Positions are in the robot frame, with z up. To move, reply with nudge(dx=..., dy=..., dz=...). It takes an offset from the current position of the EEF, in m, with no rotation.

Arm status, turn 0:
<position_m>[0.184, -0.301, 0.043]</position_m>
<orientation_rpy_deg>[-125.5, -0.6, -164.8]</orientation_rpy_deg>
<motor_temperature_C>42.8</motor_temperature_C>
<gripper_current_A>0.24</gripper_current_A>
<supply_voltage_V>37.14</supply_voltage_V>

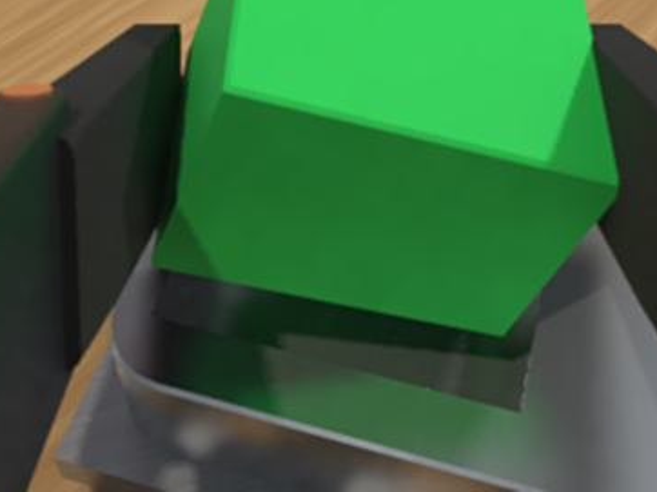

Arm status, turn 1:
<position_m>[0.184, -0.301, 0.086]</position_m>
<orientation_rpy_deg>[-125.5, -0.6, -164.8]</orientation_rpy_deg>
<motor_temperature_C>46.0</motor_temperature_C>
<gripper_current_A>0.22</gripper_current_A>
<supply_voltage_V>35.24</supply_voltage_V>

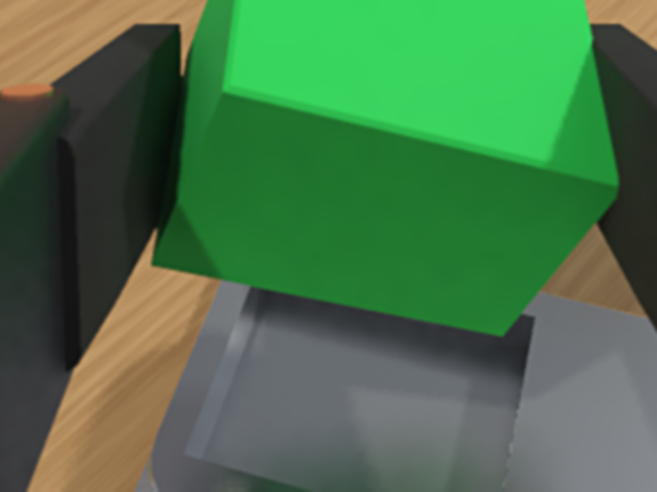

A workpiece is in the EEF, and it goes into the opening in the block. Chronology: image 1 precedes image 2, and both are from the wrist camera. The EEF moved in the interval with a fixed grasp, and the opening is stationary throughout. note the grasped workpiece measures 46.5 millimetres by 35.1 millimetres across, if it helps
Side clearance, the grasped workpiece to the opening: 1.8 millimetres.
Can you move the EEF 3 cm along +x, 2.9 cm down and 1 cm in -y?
nudge(dx=0.030, dy=-0.010, dz=-0.029)
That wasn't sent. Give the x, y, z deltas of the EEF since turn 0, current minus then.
[0.000, 0.000, 0.043]
